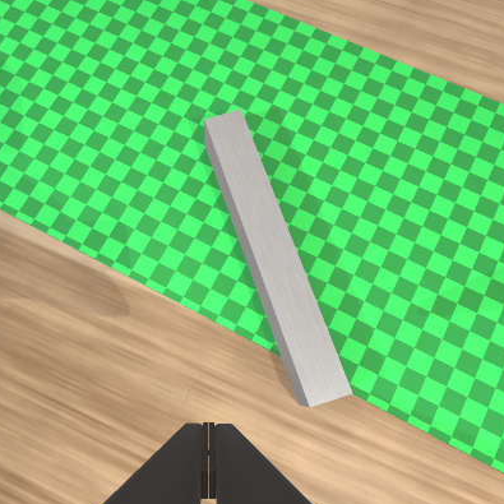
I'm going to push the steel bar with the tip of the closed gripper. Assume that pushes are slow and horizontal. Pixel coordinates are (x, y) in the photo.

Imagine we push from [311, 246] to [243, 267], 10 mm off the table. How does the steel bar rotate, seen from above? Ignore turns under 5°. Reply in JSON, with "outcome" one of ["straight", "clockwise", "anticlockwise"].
{"outcome": "clockwise"}
